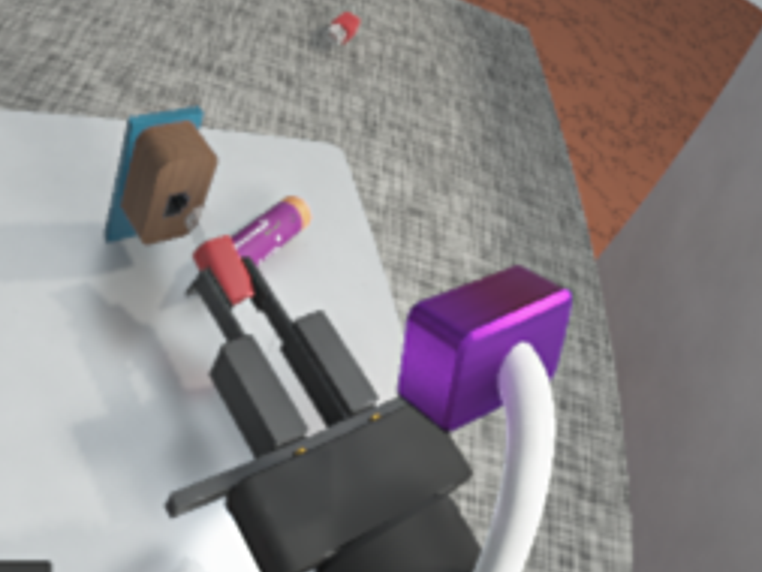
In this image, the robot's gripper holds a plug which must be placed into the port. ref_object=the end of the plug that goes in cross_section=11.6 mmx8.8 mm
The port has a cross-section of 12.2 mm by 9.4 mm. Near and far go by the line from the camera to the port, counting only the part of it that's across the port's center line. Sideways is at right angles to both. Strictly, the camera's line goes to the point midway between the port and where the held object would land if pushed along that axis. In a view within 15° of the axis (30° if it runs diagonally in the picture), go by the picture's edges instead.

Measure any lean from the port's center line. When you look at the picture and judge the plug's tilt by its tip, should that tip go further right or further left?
The tip should go further left.
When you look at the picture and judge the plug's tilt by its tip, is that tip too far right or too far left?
The tip is too far right.
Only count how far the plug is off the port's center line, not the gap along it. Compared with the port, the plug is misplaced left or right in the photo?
Right
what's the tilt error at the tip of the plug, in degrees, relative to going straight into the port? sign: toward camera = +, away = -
+16°
